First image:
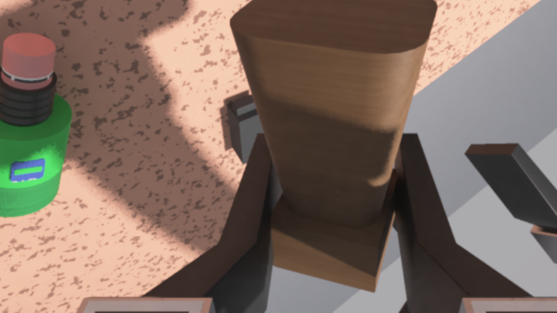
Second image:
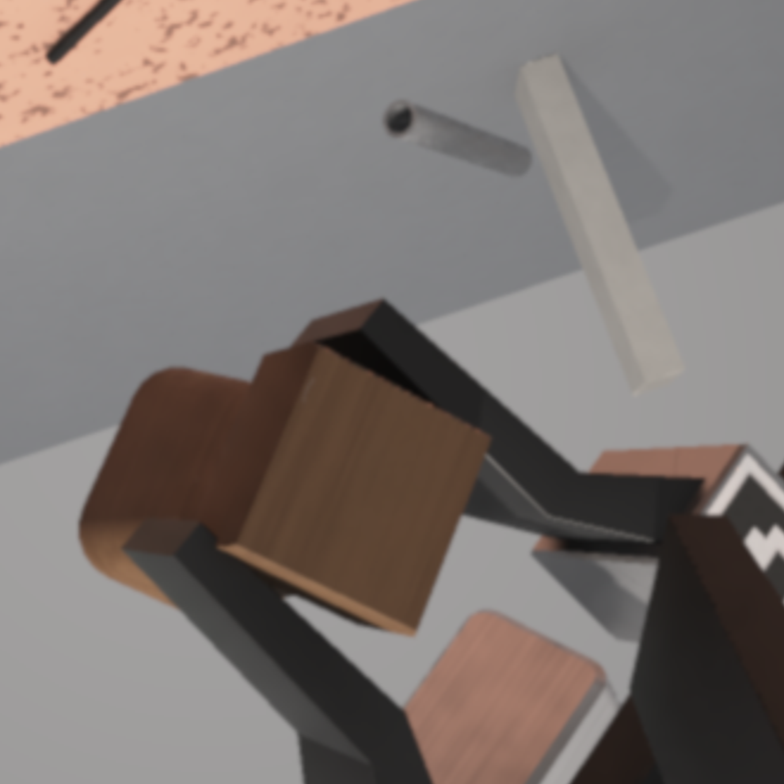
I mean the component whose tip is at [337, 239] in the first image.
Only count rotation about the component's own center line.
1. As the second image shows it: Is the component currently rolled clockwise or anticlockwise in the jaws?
anticlockwise
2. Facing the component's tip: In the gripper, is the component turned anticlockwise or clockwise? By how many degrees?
17 degrees anticlockwise
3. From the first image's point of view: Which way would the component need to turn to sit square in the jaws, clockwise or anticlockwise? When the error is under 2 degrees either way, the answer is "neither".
anticlockwise
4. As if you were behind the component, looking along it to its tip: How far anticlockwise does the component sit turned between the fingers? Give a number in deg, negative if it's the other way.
-17
